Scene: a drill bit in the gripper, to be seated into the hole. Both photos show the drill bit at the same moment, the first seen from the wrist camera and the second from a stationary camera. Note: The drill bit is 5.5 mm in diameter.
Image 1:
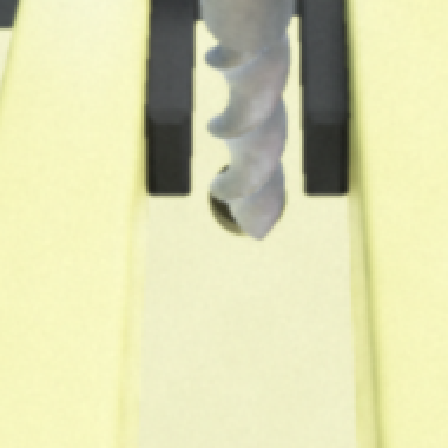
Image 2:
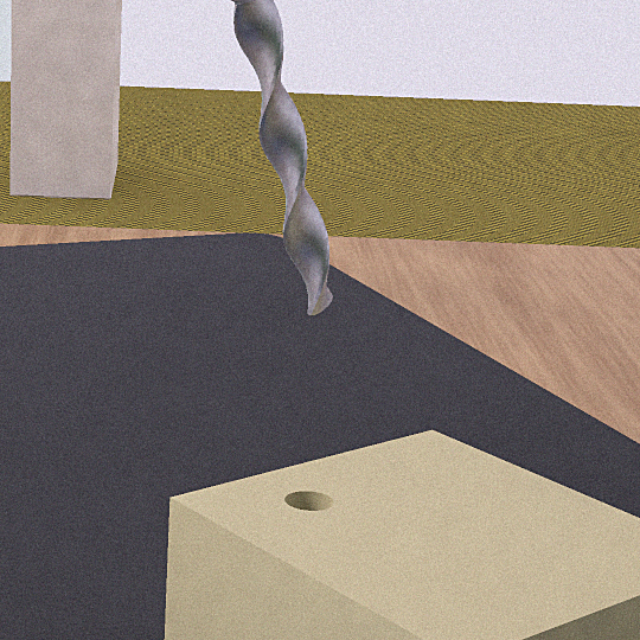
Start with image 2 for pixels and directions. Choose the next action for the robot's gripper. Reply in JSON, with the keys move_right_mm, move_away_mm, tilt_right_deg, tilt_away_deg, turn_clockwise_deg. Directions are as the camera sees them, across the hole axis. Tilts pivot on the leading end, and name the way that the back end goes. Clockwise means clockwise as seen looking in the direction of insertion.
{"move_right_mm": 0.2, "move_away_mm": 0.6, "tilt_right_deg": 14, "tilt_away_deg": 13, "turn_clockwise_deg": 0}
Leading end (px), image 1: (247,206)
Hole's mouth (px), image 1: (247,197)
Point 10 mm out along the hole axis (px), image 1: (249,203)
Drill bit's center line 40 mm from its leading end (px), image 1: (247,17)
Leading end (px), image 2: (320,304)
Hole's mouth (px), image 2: (309,500)
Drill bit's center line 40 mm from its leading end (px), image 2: (252,3)
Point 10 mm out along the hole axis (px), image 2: (314,429)
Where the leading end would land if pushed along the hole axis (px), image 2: (307,502)
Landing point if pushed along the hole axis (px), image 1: (243,190)

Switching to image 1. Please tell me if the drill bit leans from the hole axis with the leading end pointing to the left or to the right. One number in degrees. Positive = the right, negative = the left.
0.6
